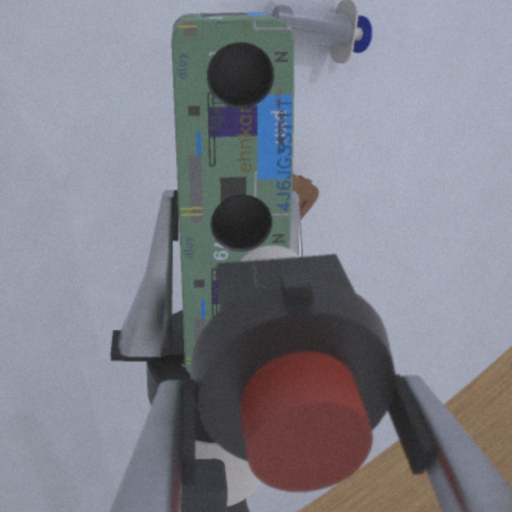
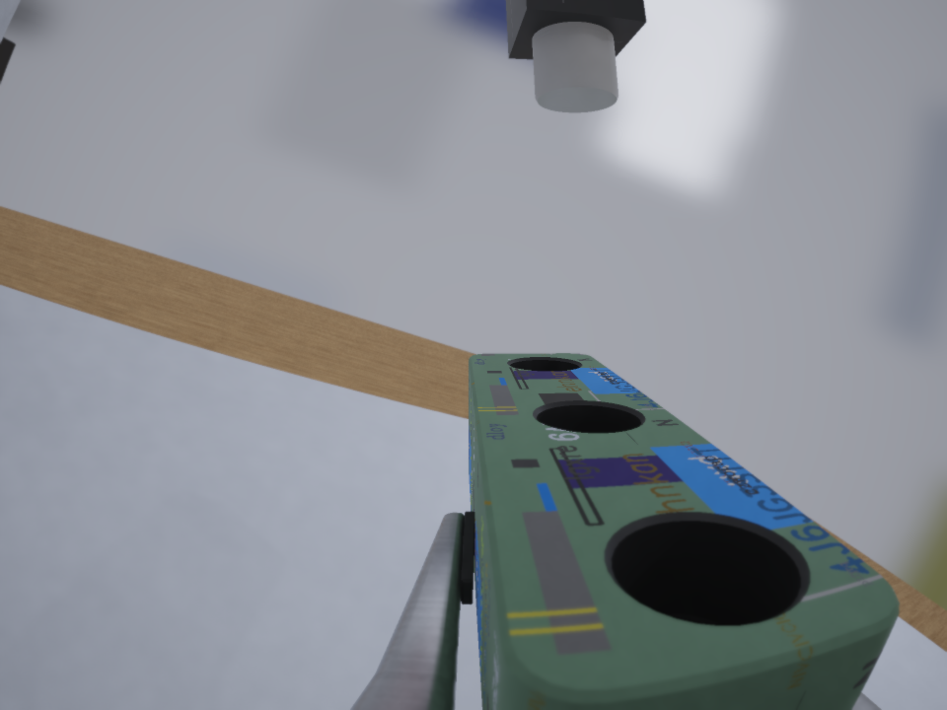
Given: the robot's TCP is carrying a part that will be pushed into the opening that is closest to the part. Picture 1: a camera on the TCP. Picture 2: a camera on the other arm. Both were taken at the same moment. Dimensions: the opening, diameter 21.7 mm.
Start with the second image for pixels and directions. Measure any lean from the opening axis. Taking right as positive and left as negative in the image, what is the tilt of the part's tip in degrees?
2°
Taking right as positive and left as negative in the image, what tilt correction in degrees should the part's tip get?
-2°
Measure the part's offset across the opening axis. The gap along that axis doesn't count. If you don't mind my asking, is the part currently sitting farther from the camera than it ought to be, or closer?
farther
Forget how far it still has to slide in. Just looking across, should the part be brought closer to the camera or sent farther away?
closer
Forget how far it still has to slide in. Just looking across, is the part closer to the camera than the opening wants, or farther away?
farther away
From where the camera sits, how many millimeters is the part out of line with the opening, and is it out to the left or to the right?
3.4 mm, to the left
